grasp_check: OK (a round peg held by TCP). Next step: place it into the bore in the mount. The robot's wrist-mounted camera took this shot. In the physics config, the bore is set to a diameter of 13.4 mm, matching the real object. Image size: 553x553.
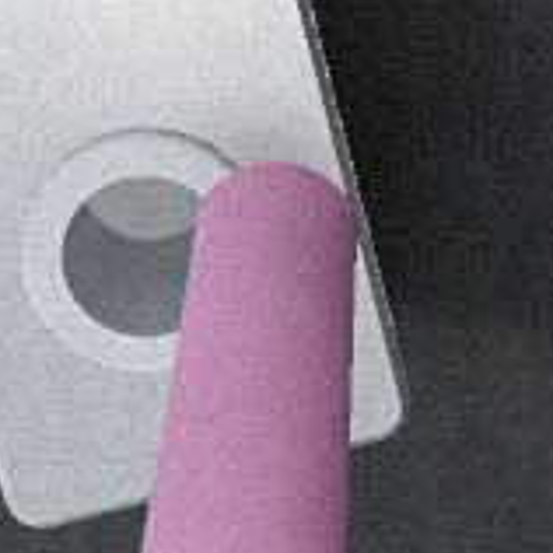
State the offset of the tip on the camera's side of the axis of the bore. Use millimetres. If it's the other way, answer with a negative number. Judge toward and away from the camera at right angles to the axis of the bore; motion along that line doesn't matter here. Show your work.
Tip at [278, 220], bore at [145, 257]
Gap along the axis ≈ 2.6 mm
Pushed straight in, it lands at [276, 211]
Its miss has a component of 35.2 px toward the camera
Scale that way ≈ 12.2 px/mm
Offset = 35.2 / 12.2 = 2.9 mm
Final answer: +2.9
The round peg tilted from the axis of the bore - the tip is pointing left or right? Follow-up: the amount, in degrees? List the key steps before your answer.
Tip at [278, 220]
30 mm back along its center line: [252, 470]
If it were straight, that would be at [307, 357]
The difference has a component of 62.0 px left
At about 16.06 px/mm, that's 62.0 / 16.06 = 3.9 mm
Its rear end leans asin(3.9 / 30) = 7° that way, so its tip points right
Final answer: Right, 7°
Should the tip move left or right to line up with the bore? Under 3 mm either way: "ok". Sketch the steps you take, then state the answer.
Tip at [278, 220], bore at [145, 257]
Gap along the axis ≈ 2.6 mm
Pushed straight in, it lands at [276, 211]
Its miss has a component of 133.6 px right
Scale that way ≈ 12.72 px/mm
Offset = 133.6 / 12.72 = 10.5 mm
Final answer: Left
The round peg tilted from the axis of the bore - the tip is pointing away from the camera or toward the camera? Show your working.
Tip at [278, 220]
30 mm back along its center line: [252, 470]
If it were straight, that would be at [307, 357]
The difference has a component of 115.3 px away from the camera
At about 14.84 px/mm, that's 115.3 / 14.84 = 7.8 mm
Its rear end leans asin(7.8 / 30) = 15° that way, so its tip points toward the camera
Final answer: Toward
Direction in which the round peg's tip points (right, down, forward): [0.10, -0.58, 0.81]
